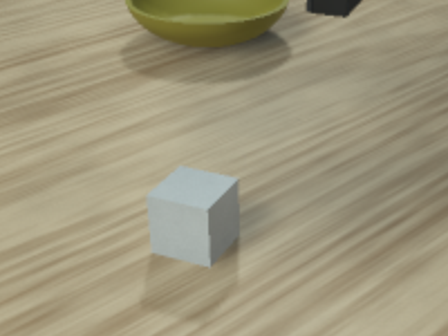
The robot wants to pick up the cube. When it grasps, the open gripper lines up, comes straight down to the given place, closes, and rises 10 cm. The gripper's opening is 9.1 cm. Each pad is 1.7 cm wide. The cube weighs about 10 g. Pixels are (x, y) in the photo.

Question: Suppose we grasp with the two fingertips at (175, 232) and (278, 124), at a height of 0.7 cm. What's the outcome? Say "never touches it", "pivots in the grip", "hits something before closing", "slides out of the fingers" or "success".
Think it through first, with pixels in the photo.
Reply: Way in: a finger hits the cube at (194, 200).
Answer: hits something before closing
